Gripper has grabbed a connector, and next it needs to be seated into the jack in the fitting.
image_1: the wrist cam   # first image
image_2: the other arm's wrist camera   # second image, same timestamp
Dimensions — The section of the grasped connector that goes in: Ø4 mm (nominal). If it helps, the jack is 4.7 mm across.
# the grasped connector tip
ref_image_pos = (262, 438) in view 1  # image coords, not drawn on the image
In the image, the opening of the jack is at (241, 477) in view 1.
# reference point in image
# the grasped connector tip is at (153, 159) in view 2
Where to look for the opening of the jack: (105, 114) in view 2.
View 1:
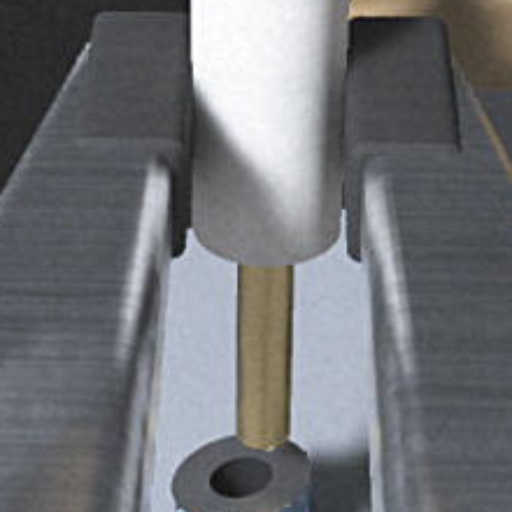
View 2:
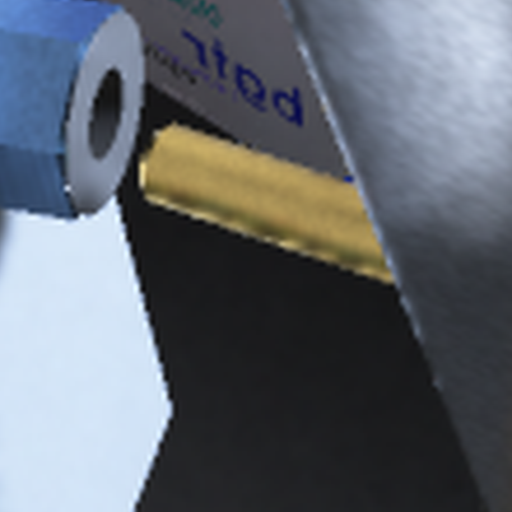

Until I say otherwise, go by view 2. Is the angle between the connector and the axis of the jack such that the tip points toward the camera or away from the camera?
away

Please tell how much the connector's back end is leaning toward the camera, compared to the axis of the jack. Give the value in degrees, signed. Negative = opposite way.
5.3

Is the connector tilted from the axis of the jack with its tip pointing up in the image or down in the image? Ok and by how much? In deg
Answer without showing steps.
up, 7.9°

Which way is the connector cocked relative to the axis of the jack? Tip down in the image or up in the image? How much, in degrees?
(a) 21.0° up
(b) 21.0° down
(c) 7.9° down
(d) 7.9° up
d

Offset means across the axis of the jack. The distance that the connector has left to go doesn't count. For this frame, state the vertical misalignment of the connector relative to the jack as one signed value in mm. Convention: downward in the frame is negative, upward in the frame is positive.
-1.7 mm

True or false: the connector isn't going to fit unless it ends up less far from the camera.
False

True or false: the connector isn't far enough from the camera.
True
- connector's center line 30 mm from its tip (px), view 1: (269, 72)
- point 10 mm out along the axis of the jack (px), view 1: (219, 366)
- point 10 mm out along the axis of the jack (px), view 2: (297, 149)
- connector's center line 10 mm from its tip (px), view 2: (336, 221)
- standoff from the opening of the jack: 3.2 mm
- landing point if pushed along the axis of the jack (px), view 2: (91, 147)
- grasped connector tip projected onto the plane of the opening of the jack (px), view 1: (269, 474)
